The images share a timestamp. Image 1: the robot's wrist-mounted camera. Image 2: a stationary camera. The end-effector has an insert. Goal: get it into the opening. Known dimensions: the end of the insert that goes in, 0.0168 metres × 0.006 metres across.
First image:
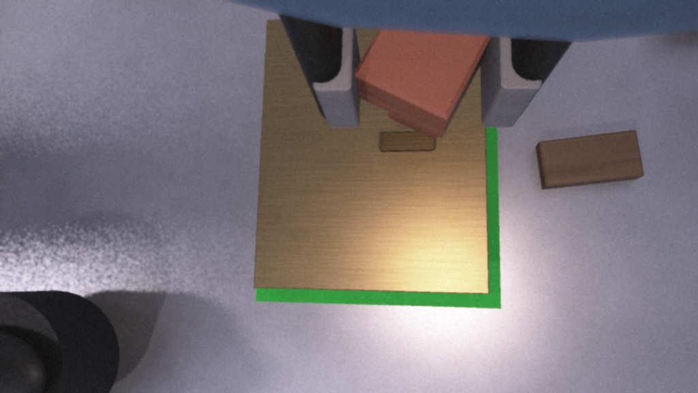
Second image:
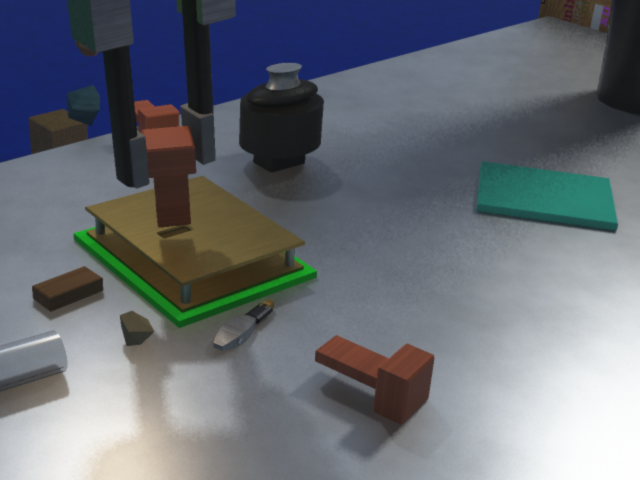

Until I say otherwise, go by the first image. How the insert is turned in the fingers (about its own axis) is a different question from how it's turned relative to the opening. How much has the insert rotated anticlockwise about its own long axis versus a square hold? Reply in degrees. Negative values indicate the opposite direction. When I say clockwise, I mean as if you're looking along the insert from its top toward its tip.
-27
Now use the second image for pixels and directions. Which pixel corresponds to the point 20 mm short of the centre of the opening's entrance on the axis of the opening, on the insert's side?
[175, 196]
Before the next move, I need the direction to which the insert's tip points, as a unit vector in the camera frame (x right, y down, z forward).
[-0.02, 0.84, 0.54]
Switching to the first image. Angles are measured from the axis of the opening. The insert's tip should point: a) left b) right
b
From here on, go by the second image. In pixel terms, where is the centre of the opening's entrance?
[175, 231]
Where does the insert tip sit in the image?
[174, 223]
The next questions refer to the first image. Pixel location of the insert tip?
[415, 120]
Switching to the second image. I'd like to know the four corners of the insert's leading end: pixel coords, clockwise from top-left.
[158, 222], [189, 219], [190, 224], [158, 227]
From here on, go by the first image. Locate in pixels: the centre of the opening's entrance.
[407, 139]
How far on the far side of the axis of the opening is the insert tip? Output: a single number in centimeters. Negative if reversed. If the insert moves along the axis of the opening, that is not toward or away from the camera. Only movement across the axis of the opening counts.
0.34
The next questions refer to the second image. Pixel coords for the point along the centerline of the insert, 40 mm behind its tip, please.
[168, 154]
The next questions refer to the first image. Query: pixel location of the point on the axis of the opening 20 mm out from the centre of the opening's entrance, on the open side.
[402, 122]
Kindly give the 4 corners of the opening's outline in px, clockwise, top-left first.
[381, 131], [433, 129], [433, 148], [381, 149]
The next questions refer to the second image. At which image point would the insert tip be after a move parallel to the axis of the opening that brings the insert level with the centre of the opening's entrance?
[174, 235]
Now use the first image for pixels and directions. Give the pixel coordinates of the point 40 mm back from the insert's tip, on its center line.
[421, 67]
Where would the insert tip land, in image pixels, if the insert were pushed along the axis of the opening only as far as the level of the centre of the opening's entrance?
[417, 127]
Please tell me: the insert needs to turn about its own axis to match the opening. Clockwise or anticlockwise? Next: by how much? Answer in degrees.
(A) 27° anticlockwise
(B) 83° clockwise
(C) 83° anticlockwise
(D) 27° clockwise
A
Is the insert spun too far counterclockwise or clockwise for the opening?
Clockwise
